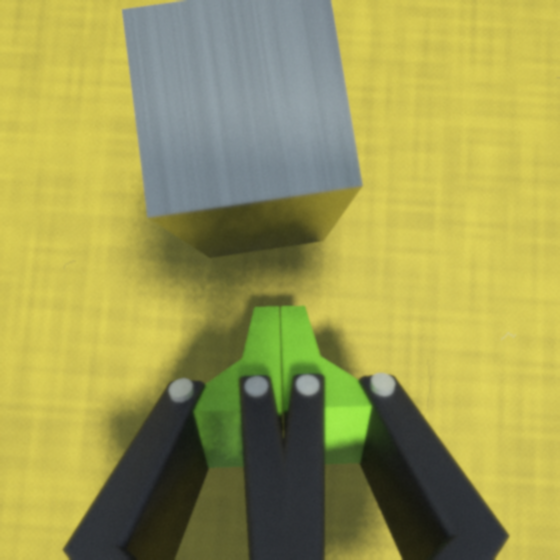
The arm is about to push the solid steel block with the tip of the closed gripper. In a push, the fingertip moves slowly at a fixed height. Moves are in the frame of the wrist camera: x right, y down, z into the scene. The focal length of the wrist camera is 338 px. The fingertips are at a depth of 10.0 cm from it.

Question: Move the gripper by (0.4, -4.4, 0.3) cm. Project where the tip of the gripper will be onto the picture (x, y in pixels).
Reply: (292, 187)

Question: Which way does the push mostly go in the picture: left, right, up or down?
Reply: up

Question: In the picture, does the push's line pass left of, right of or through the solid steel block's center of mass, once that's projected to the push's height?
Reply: Right of it

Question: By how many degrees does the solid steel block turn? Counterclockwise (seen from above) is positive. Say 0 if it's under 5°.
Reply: 16
